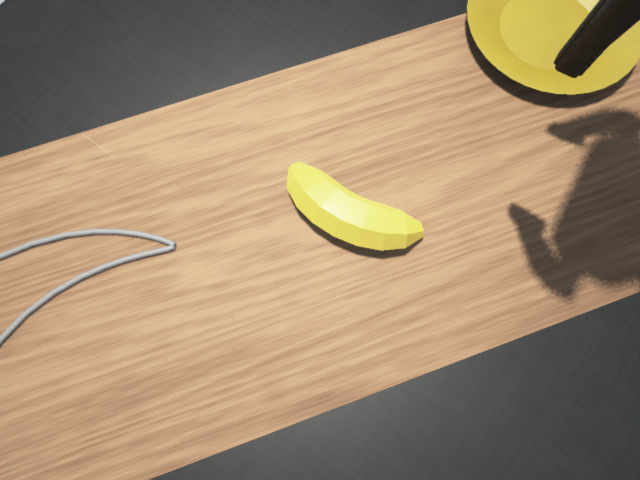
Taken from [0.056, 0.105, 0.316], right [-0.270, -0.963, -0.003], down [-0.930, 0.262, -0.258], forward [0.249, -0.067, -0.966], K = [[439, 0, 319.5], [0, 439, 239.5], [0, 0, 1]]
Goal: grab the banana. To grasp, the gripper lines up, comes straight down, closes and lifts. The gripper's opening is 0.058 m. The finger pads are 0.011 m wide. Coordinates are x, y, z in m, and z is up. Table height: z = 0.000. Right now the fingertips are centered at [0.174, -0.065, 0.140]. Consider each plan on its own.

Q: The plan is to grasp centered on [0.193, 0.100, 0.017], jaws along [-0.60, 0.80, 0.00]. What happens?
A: The fingers miss it, and close on air.

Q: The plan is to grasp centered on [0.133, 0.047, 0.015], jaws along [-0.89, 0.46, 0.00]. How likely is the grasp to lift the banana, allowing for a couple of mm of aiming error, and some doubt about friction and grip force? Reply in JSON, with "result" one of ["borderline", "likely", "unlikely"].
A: {"result": "borderline"}

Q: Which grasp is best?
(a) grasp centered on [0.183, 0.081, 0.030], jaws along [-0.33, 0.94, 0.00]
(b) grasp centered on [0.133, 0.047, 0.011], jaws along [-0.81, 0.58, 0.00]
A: (b)
